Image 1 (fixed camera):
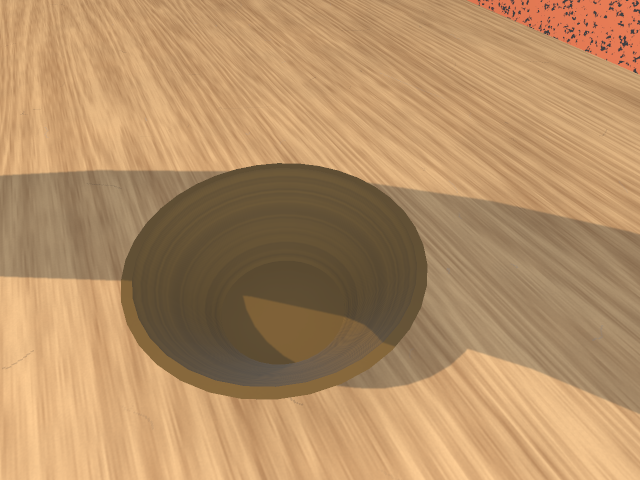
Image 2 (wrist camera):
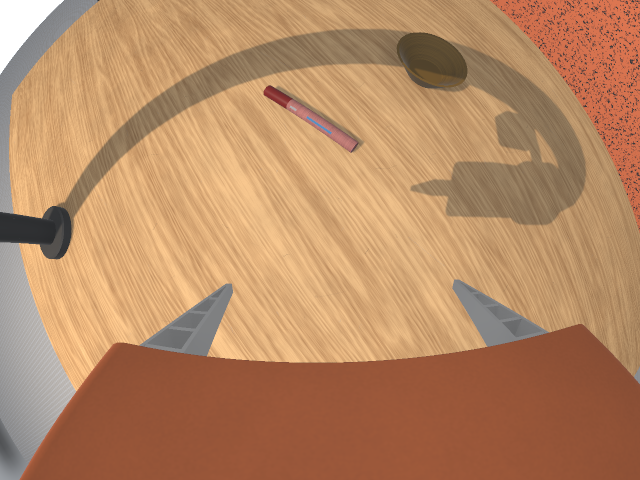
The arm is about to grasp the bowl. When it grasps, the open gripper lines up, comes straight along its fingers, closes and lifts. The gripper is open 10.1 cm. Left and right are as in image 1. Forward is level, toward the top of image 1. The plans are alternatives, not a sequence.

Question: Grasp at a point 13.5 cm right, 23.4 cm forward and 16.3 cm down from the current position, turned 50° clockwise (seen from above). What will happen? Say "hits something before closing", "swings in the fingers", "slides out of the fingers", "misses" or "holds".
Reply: slides out of the fingers

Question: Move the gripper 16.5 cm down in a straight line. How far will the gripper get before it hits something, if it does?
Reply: All the way
